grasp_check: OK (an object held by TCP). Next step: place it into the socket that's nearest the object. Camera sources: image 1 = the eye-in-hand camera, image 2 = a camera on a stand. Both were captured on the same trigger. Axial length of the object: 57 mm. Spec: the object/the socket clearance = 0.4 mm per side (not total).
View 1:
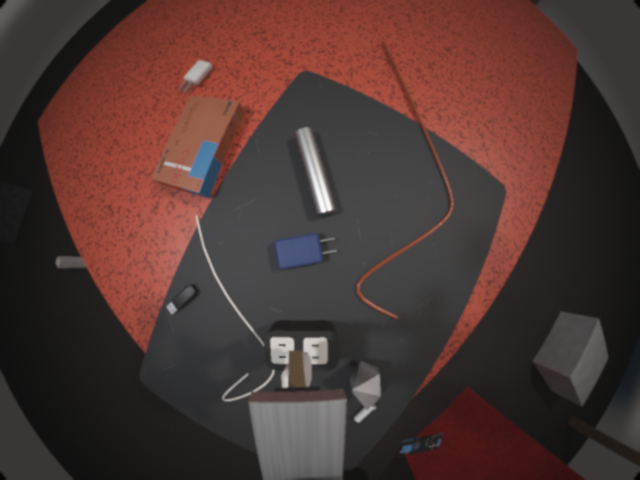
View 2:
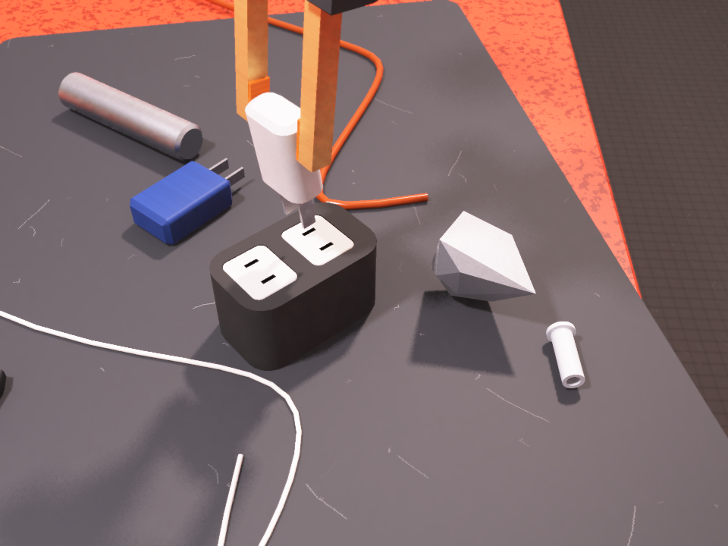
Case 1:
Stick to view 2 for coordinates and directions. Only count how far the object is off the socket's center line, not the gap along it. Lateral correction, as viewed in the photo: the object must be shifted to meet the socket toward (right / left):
Right
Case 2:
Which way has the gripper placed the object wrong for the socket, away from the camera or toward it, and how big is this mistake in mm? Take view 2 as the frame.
Toward the camera, 6 mm.
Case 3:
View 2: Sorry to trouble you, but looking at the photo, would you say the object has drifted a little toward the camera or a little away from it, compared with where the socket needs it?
toward
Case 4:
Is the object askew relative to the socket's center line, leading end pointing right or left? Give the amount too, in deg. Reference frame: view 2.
6° right
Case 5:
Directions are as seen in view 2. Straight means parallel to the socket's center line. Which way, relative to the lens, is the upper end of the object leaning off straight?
Toward the lens
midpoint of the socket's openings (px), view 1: (315, 351)
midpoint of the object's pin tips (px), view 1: (305, 359)
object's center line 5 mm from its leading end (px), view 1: (304, 361)
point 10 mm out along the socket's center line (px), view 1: (315, 355)
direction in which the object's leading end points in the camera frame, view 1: [0.09, 0.10, 0.99]
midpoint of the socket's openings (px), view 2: (317, 239)
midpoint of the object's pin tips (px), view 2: (300, 218)
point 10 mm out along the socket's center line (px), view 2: (316, 222)
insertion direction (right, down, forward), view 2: [-0.01, 0.71, 0.71]
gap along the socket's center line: 18 mm
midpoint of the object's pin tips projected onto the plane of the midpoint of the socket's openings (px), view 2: (302, 248)
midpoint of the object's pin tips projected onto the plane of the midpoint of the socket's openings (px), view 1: (305, 351)
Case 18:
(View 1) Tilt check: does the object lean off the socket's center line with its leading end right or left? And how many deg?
7° right
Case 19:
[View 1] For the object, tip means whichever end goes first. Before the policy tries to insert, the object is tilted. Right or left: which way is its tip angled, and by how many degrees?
Right, 7 degrees
